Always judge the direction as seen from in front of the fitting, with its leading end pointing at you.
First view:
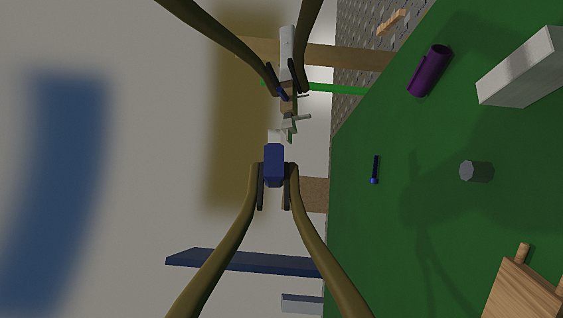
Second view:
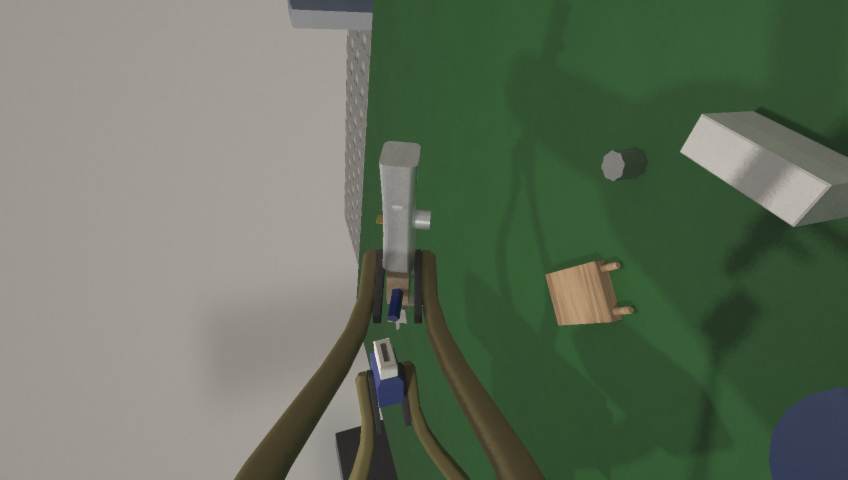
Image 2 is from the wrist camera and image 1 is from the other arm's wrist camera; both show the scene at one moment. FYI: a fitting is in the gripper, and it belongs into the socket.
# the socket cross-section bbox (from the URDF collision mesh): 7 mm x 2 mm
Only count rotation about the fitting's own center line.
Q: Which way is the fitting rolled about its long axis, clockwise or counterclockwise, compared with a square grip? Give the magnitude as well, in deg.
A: counterclockwise, 5 degrees
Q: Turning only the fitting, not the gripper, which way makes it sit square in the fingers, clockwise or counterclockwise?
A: clockwise
